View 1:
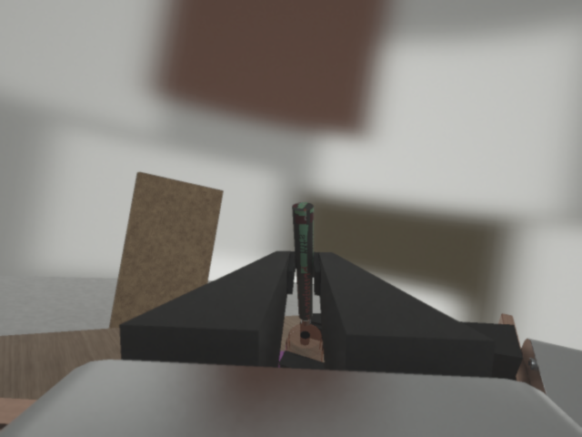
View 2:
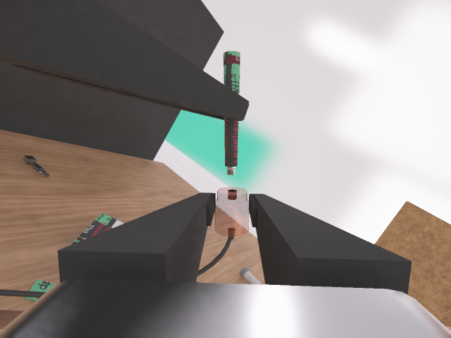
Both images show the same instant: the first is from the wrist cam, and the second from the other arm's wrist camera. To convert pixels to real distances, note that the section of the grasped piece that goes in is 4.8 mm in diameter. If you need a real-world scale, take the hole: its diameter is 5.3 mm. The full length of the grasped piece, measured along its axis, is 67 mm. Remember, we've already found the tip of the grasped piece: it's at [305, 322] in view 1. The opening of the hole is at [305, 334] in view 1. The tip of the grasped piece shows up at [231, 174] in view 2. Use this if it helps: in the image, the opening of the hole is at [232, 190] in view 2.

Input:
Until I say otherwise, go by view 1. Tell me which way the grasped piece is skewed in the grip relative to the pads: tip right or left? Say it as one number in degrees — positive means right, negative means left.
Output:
3
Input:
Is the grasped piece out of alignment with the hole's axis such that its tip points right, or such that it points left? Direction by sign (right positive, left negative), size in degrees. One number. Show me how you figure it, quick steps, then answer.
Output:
Tip at [305, 322]
50 mm back along its center line: [303, 240]
If it were straight, that would be at [308, 240]
The difference has a component of 4.9 px left
At about 2.21 px/mm, that's 4.9 / 2.21 = 2.2 mm
Its back end leans asin(2.2 / 50) = 3° that way, so its tip points right
So: 3
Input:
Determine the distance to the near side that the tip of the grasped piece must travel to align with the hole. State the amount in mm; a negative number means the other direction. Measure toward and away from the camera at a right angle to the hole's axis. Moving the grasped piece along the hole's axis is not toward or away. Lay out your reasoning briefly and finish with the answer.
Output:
View 1: tip at [305, 322], hole at [305, 334]
View 2: tip at [231, 174], hole at [232, 190]
Let g be the gap along the axis, d the offset away from view 1's camera, and s the offset to the right in view 1
s ≈ 0.2 mm
In view 1 it looks 6.0 mm out along the axis: 0.68 g + 0.73 d = 6.0
In view 2 it looks -1.0 mm across the axis (right is positive): 0.94 d + 0.33 s = -1.0
Solving: g = 10.0 mm, d = -1.1 mm
So: -1.1
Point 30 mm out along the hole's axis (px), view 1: [306, 291]
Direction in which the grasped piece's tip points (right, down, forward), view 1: [0.04, 0.89, 0.45]
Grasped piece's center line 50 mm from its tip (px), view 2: [231, 85]
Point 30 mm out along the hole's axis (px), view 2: [233, 140]
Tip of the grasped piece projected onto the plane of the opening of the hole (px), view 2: [230, 190]
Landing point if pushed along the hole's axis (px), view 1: [305, 336]
